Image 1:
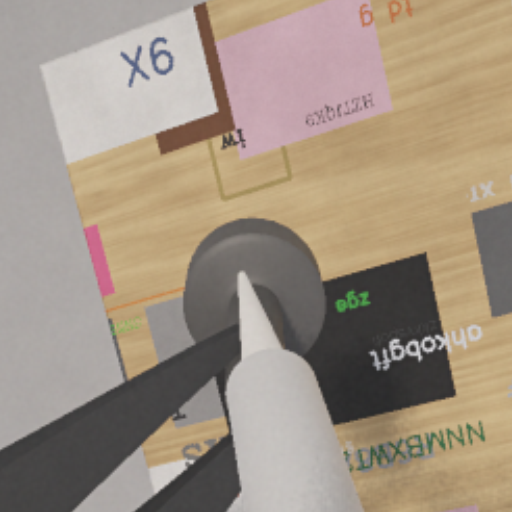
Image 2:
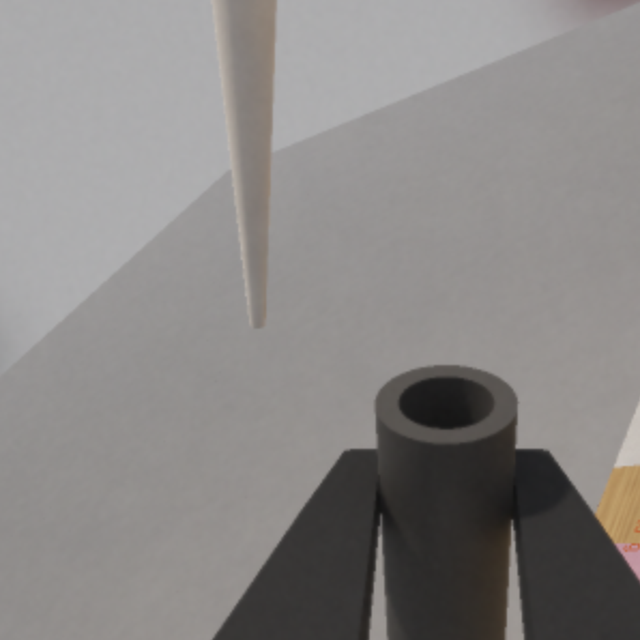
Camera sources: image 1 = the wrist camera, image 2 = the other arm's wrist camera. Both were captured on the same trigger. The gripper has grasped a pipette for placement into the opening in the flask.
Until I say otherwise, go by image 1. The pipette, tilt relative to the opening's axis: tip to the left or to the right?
Left

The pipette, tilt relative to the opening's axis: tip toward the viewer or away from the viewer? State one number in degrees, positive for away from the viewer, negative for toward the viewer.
-1

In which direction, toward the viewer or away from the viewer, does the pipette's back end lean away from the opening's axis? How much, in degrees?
1° away

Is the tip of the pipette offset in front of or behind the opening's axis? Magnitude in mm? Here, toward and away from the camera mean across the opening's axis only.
26.2 mm in front

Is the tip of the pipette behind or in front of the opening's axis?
In front
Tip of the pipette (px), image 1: (242, 275)
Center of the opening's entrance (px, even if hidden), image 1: (257, 395)
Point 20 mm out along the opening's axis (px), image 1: (258, 436)
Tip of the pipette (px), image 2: (257, 325)
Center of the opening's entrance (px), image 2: (446, 401)
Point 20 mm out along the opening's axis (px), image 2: (446, 209)
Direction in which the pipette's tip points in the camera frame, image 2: [-0.07, 0.84, 0.54]
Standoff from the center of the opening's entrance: 0.2 mm
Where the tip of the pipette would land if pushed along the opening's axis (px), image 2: (257, 326)
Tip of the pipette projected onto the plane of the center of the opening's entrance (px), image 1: (242, 275)
